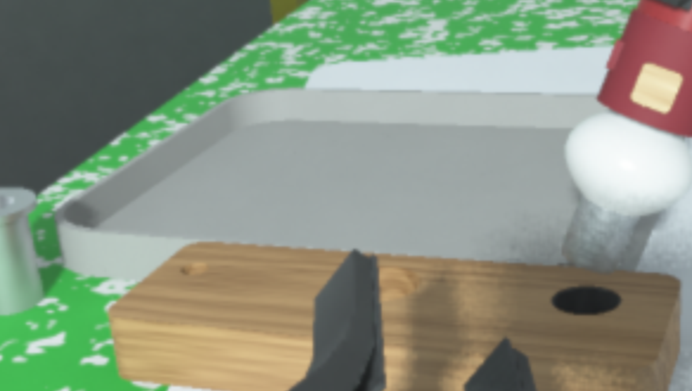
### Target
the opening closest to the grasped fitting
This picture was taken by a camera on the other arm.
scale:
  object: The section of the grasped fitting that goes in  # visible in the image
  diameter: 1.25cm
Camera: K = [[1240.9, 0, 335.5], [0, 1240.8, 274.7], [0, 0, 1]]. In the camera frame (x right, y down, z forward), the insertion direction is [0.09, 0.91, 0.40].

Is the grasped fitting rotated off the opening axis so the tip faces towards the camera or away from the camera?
towards
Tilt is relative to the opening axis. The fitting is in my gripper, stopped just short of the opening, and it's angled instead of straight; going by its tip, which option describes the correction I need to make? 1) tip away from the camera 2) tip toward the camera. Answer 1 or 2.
1
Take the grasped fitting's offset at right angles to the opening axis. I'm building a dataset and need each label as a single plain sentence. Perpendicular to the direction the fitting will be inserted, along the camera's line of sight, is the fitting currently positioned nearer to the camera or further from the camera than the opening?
It is positioned nearer to the camera.
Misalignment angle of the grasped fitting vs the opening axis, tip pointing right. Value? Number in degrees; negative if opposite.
-22
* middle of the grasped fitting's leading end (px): (587, 262)
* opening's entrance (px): (586, 300)
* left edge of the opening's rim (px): (553, 300)
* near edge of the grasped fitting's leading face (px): (588, 270)
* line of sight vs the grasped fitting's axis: 76°
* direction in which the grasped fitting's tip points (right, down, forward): [-0.31, 0.89, 0.32]
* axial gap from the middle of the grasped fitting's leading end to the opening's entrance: 10 mm
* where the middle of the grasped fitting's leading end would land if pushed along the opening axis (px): (587, 304)
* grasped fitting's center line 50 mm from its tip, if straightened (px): (585, 25)
